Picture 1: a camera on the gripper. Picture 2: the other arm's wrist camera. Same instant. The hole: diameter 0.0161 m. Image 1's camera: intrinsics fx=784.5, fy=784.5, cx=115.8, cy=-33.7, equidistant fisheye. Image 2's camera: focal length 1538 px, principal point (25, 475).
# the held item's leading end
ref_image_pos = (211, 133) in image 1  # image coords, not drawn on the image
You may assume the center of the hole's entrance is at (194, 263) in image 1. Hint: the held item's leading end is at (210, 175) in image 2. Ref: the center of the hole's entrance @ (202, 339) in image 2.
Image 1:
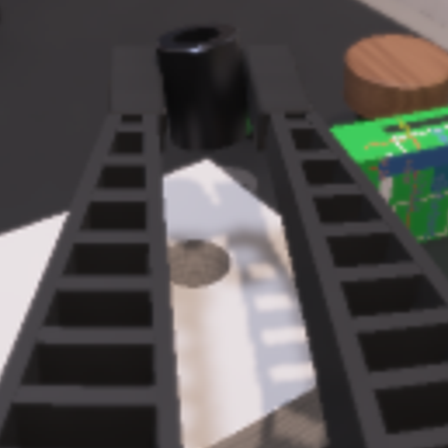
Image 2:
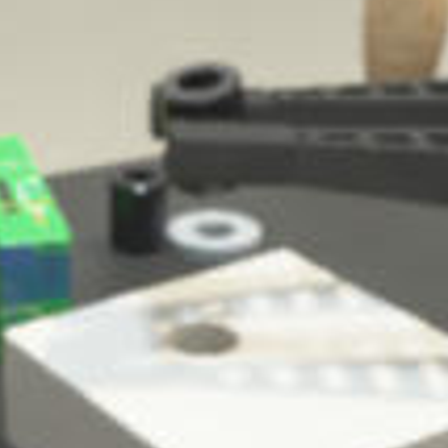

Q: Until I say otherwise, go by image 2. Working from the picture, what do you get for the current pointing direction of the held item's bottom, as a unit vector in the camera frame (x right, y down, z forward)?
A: [0.17, 0.76, 0.63]
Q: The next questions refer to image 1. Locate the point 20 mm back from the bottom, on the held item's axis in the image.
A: (196, 37)
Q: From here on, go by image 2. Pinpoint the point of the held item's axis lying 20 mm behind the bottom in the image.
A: (199, 82)
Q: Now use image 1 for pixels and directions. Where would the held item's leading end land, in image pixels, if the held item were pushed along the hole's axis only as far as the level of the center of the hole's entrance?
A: (209, 263)
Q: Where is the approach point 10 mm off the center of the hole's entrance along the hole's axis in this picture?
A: (194, 228)
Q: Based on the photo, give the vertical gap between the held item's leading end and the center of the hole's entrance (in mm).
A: 34.5 mm
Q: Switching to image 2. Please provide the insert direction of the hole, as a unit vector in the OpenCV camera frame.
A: [0.02, 0.84, 0.54]
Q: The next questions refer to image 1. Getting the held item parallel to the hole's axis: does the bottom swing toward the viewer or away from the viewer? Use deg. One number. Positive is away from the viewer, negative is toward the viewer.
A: 8
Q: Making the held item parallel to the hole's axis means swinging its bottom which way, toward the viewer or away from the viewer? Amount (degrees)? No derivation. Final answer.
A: away, 8°
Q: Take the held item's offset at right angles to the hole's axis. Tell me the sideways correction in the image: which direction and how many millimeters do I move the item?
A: Left, 3.3 mm
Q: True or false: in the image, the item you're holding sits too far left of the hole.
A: False
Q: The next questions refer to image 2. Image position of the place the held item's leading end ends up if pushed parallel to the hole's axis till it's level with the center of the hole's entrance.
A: (203, 331)
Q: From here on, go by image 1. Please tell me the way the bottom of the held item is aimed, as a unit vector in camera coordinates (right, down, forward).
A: [0.17, 0.97, 0.19]
